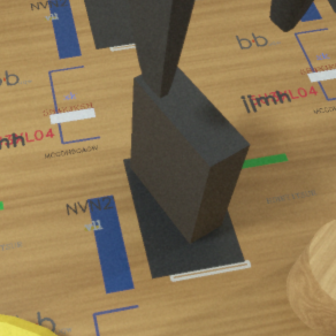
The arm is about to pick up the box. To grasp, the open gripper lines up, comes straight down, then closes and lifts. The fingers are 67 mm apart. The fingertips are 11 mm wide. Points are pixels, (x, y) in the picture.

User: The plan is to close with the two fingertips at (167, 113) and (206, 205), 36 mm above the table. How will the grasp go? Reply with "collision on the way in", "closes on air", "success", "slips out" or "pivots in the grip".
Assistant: collision on the way in
